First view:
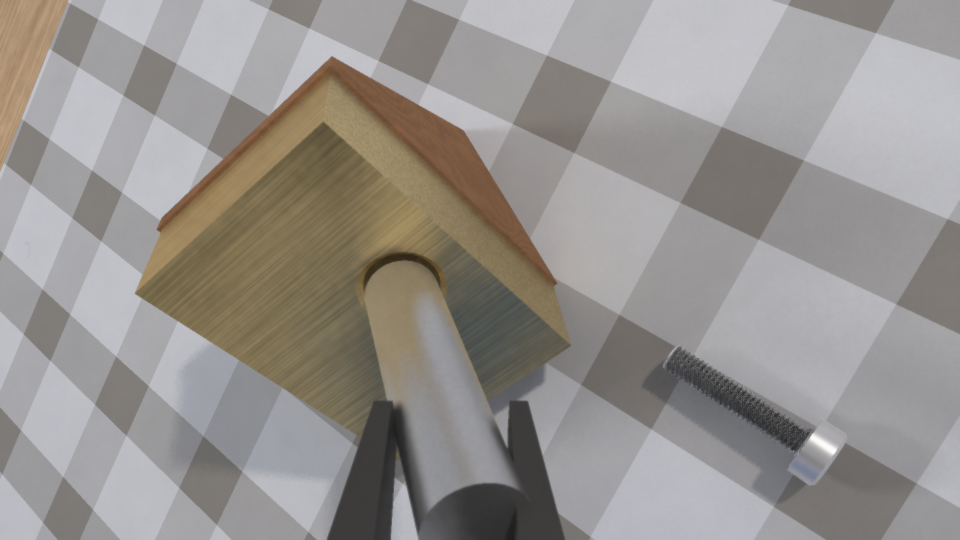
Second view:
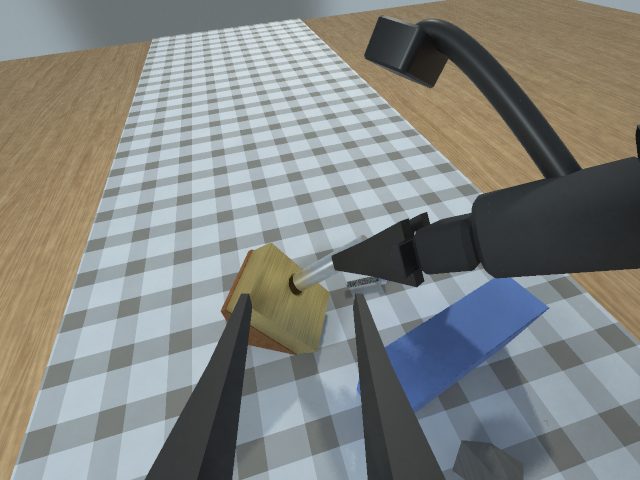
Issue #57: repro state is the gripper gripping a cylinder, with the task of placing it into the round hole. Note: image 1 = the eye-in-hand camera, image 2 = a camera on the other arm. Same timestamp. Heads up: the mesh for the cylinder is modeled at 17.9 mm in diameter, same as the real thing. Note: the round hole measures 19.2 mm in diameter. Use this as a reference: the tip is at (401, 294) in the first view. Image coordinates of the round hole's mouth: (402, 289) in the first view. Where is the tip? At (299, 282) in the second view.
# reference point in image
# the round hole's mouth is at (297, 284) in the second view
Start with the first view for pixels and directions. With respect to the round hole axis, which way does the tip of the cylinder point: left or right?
Left

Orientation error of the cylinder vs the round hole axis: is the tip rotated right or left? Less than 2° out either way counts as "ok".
Left

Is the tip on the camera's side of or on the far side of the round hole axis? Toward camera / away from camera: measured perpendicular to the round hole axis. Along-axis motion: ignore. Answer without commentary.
Camera's side

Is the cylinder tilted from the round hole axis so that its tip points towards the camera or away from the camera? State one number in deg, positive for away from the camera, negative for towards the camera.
10

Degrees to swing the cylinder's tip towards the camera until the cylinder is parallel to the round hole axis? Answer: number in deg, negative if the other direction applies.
10
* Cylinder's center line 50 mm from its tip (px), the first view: (442, 421)
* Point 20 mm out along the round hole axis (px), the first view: (404, 343)
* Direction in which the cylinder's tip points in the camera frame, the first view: [-0.23, -0.44, 0.87]
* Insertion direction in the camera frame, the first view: [-0.10, -0.60, 0.79]
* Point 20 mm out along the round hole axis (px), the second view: (312, 280)
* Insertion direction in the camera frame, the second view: [-0.74, 0.29, 0.61]
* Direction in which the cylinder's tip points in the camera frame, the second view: [-0.74, 0.47, 0.48]
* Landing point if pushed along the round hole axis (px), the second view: (296, 283)
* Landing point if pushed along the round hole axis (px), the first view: (401, 284)
